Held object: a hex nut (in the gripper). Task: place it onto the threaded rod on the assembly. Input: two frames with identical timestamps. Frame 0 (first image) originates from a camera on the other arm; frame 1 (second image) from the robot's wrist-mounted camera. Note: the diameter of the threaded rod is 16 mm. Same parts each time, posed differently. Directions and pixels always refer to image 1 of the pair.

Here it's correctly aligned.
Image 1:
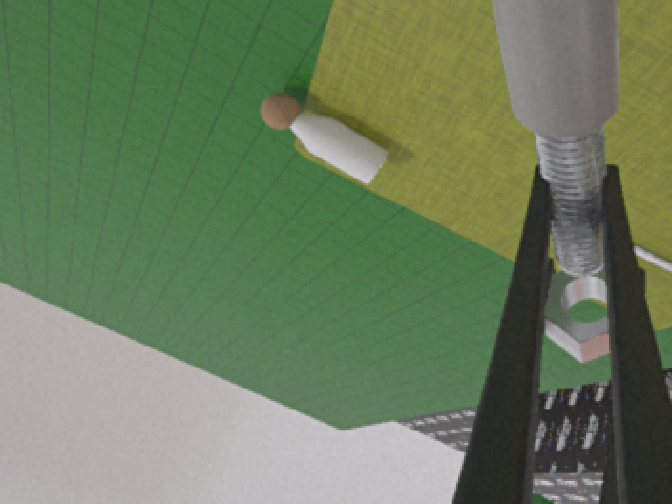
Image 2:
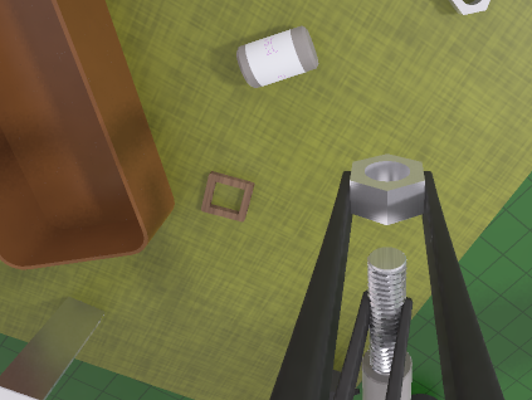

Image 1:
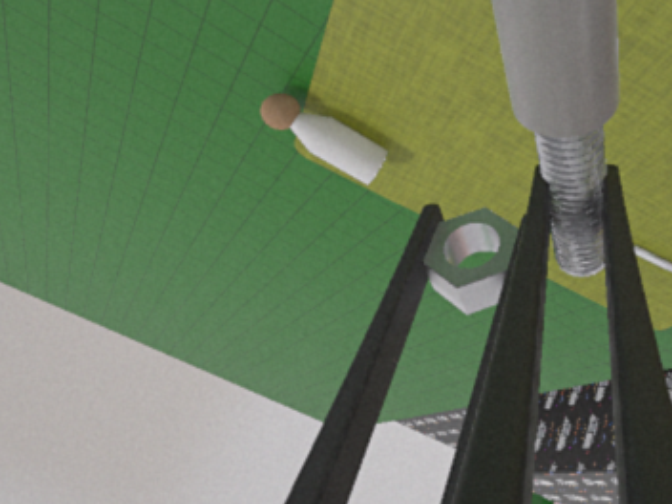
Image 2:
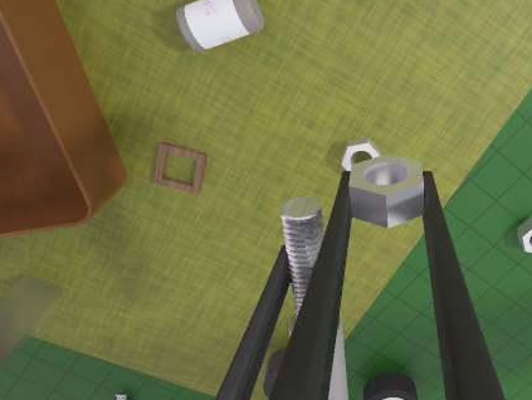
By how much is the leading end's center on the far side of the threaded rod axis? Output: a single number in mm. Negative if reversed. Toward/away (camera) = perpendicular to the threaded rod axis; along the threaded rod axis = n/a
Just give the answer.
12.3

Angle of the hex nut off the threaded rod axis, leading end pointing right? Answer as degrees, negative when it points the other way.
-1

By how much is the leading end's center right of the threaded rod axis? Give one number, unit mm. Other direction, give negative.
-30.3

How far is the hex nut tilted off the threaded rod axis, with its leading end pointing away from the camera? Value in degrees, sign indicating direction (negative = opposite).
3
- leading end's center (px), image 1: (471, 245)

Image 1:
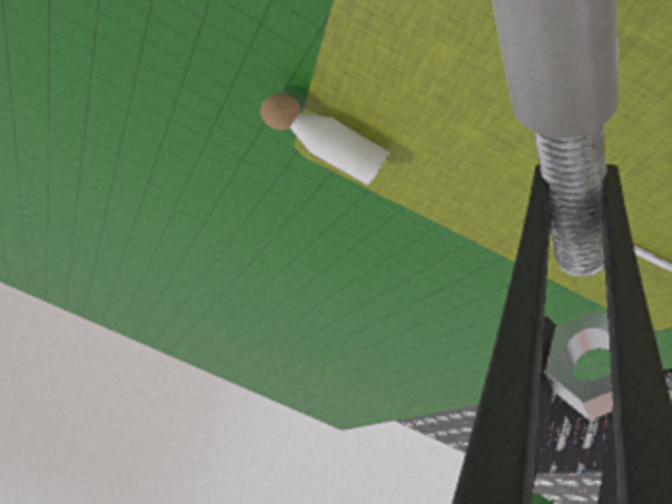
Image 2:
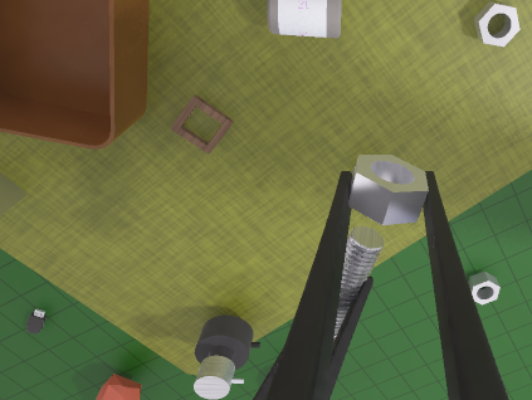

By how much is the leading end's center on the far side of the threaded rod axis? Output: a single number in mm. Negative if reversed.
-16.6

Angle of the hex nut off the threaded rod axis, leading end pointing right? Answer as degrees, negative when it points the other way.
-6

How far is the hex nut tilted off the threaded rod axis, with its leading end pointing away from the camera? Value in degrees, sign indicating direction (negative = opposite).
0
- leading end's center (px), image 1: (591, 353)

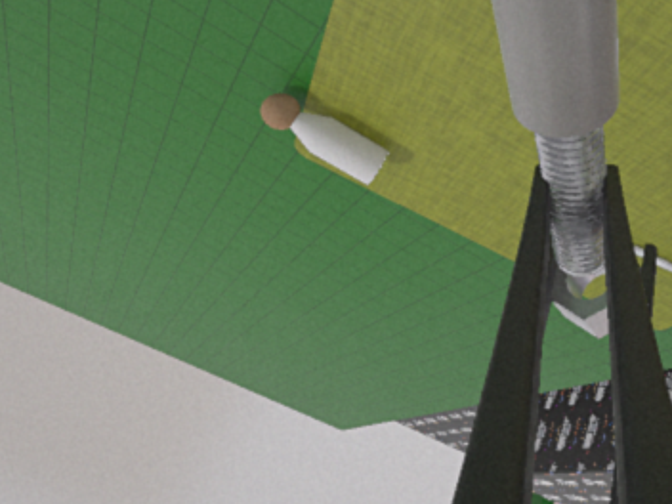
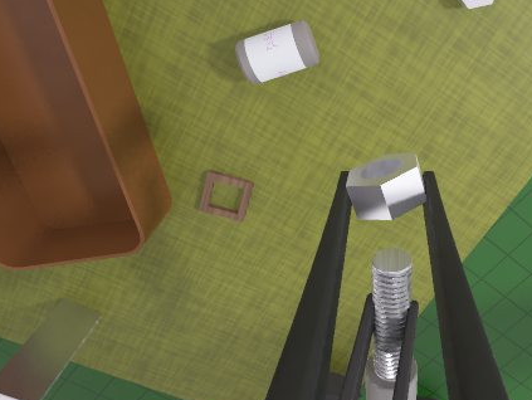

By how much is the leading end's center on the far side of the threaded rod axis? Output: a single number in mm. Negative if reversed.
6.1

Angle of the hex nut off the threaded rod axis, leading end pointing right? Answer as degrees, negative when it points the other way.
-18

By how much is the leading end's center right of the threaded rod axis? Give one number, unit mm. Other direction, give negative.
1.6

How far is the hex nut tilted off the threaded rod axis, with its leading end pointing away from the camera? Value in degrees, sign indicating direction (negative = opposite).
0
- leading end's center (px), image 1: (590, 275)

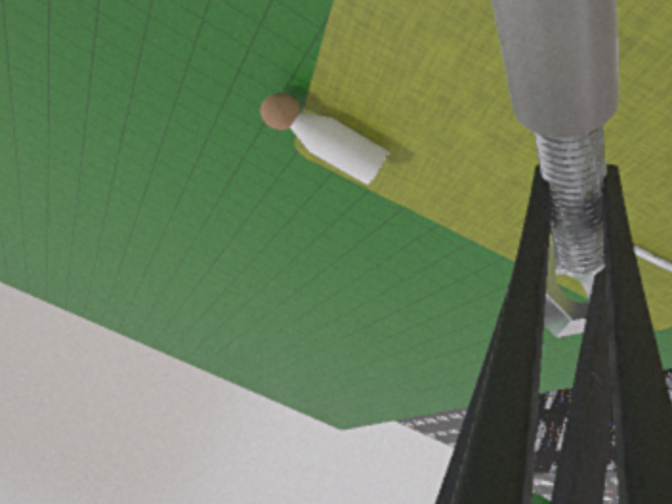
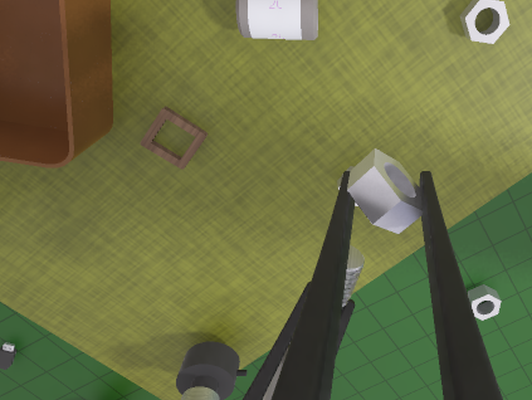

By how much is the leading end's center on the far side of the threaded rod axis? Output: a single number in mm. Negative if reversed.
6.2

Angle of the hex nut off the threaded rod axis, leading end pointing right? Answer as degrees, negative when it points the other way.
24

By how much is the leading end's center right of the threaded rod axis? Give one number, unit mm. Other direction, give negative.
-1.6

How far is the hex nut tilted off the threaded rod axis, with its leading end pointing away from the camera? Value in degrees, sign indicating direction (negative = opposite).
-7
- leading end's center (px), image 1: (580, 278)
